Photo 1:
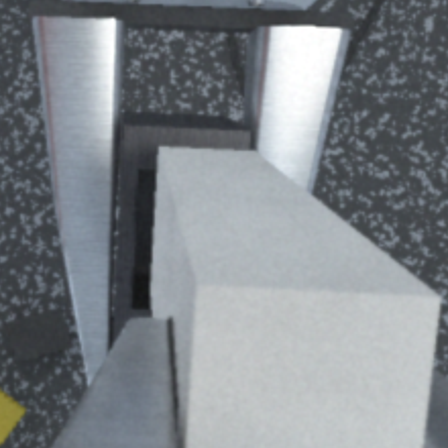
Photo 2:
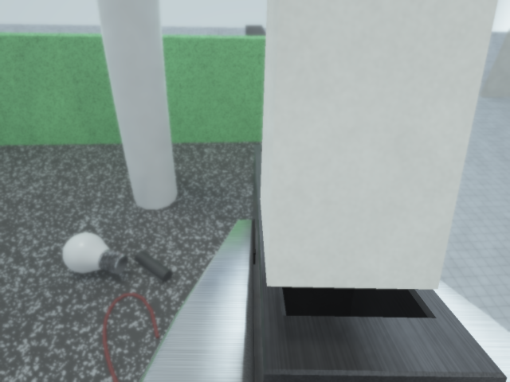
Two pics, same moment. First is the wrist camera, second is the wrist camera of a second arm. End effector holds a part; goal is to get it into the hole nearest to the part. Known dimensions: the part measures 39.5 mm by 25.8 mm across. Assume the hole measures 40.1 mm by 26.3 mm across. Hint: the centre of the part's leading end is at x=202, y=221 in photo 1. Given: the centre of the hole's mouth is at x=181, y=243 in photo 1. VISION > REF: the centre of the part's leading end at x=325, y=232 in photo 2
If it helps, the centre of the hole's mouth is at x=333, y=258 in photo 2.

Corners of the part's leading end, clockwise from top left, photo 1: x=158, y=146, x=255, y=151, x=244, y=294, x=150, y=289
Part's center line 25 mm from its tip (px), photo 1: x=210, y=240
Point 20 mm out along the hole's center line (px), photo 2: x=342, y=177
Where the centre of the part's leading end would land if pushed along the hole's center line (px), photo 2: x=321, y=277
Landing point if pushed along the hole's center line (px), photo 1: x=199, y=215

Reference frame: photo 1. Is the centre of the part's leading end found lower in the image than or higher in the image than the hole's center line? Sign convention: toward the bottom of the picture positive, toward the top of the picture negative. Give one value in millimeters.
-8.2

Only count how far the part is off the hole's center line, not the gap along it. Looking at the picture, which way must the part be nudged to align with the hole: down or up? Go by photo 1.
Down

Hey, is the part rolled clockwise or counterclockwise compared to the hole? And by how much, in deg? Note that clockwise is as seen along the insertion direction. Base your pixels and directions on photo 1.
0°

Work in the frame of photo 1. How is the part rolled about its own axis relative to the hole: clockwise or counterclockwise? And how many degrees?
0°

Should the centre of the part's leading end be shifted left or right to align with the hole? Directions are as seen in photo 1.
Left

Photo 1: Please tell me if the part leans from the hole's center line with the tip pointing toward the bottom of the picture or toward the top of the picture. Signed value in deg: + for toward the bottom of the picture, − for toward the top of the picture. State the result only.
-1

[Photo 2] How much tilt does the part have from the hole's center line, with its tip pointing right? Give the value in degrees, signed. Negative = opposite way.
0

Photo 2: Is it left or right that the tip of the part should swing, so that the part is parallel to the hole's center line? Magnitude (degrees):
0°
